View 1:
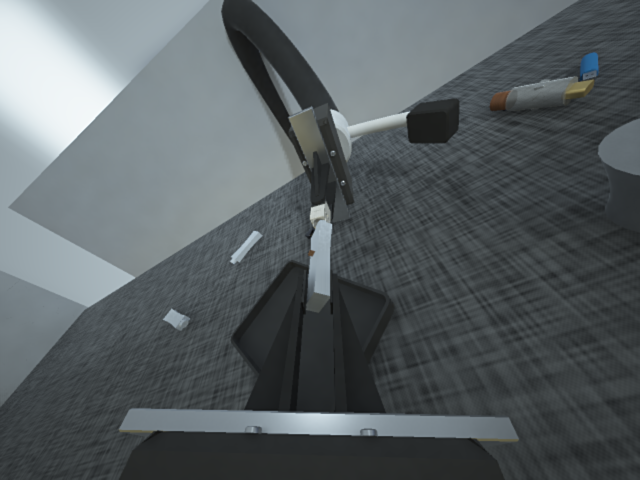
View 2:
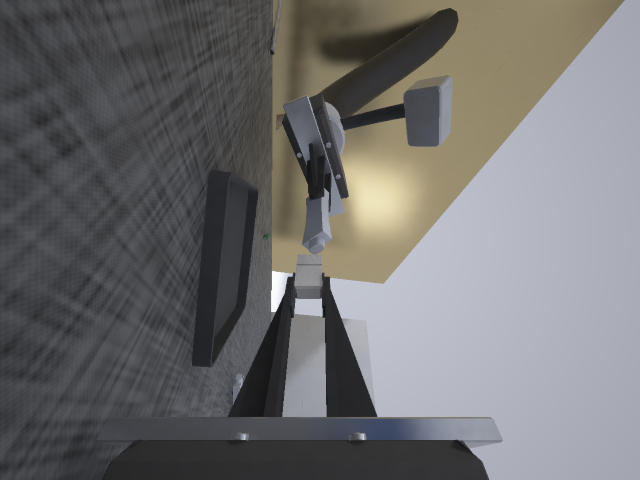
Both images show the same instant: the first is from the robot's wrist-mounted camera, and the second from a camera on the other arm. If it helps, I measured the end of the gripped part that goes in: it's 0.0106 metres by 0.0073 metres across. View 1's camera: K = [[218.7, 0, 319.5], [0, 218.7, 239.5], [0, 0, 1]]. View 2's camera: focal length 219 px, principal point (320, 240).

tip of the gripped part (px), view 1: (321, 225)
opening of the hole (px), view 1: (320, 224)
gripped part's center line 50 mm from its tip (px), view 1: (318, 281)
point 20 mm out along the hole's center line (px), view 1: (318, 242)
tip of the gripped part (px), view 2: (316, 249)
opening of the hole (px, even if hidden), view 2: (310, 260)
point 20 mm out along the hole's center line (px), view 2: (311, 238)
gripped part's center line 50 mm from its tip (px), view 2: (317, 204)
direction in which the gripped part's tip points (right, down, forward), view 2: [0.00, 0.68, -0.74]
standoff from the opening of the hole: 6.6 mm
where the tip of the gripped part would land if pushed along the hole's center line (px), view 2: (316, 257)
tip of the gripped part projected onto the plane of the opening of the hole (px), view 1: (322, 219)
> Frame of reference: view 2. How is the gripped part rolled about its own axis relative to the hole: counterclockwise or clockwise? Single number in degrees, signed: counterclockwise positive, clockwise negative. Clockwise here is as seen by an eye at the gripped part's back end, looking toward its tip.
-41
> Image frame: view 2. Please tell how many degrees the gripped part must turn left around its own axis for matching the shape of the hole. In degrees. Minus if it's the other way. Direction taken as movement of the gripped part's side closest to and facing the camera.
-41
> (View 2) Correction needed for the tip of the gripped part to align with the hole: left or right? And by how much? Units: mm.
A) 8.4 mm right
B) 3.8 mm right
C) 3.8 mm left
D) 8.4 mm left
C
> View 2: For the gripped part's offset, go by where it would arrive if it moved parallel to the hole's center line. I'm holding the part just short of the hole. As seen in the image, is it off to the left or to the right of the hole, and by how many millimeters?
To the right, 3.8 mm
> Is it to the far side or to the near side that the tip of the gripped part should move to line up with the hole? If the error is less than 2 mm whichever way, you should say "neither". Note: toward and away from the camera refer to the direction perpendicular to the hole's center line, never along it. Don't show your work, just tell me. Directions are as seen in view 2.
far side
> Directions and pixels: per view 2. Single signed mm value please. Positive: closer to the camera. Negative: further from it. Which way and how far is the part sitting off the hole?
3.3
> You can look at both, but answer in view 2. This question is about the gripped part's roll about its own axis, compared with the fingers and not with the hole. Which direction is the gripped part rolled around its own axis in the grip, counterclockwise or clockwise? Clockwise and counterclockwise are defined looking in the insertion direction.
clockwise
